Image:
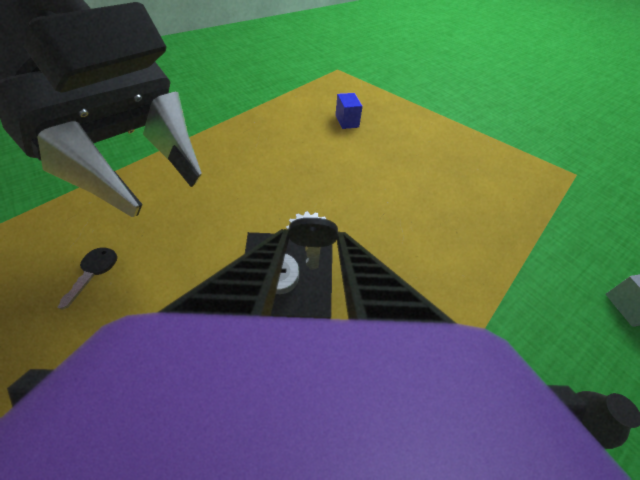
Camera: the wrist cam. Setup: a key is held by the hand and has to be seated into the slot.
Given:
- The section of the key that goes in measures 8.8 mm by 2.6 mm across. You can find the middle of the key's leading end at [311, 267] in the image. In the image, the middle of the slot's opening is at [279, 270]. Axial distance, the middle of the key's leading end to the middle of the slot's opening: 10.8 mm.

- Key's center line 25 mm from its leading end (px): [312, 250]
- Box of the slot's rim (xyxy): [272, 268, 286, 273]
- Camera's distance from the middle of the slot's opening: 22.7 cm
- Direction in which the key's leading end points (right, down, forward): [-0.05, 0.47, 0.88]
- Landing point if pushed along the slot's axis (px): [311, 273]

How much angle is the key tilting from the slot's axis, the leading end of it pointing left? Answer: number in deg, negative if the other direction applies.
0

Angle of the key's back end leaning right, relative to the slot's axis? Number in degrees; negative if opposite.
0

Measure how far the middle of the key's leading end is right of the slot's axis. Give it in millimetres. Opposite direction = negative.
+21.4

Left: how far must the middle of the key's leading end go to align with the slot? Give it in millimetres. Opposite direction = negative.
+21.4

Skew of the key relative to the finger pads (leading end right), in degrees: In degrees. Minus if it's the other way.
0

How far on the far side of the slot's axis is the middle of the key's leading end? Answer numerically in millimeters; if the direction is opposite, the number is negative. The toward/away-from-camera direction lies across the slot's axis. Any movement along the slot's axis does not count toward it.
-3.9

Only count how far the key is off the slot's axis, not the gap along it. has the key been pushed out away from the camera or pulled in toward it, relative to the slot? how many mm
pulled in toward the camera, 3.9 mm

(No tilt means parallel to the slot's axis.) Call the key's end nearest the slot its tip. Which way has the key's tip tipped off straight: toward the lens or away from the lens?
Toward the lens, by 2°.

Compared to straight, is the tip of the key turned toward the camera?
Yes
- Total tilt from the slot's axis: 2°
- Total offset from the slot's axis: 21.7 mm
